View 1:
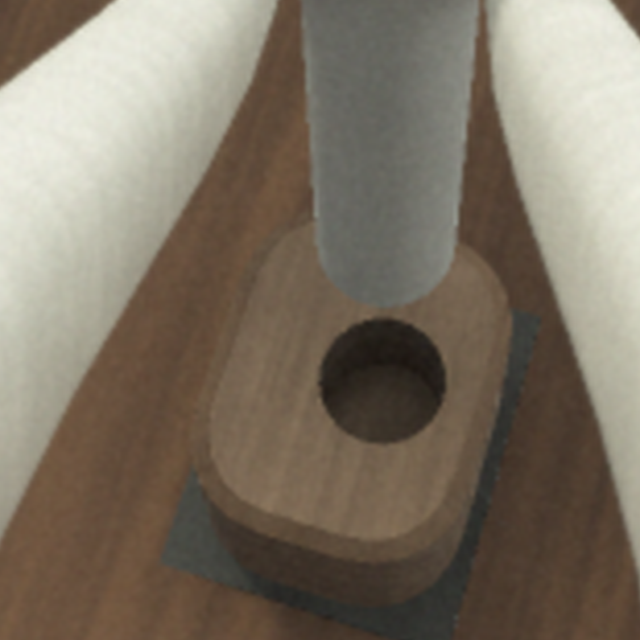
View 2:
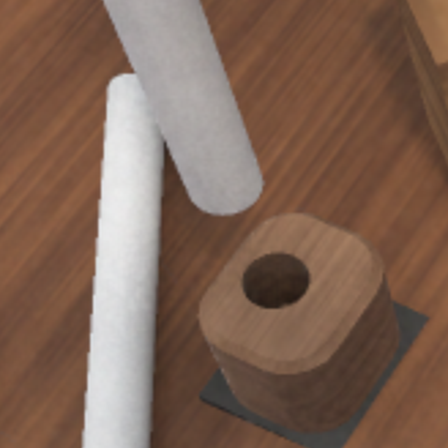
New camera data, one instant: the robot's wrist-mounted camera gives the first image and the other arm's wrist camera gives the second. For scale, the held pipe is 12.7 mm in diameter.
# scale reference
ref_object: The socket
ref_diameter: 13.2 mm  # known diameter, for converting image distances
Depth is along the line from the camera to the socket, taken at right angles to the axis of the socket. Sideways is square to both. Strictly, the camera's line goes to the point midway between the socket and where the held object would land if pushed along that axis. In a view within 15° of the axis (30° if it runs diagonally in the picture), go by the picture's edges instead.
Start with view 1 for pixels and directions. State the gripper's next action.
Shift the held pipe 3.8 mm toward the camera. Then guide it straight in.
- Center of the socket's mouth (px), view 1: (382, 380)
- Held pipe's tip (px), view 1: (385, 239)
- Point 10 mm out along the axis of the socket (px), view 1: (383, 354)
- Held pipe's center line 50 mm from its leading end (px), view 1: (389, 24)
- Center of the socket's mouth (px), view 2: (276, 280)
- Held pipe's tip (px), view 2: (225, 184)
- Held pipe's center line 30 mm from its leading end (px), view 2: (177, 62)
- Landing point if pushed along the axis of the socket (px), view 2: (270, 296)
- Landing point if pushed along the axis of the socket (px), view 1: (384, 344)
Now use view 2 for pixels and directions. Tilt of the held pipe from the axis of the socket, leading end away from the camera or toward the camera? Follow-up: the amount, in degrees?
0°
